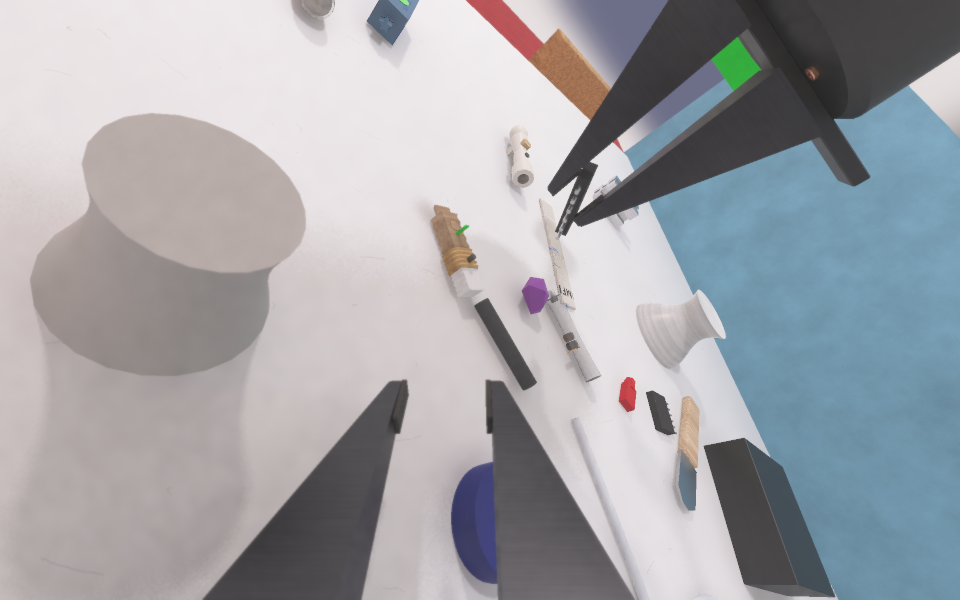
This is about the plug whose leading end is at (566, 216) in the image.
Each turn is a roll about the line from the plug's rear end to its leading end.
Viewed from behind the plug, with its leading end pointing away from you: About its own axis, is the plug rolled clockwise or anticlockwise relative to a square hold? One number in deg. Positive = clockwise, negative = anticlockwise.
29
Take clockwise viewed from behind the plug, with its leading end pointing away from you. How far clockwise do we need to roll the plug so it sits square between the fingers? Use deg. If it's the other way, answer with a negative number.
-29
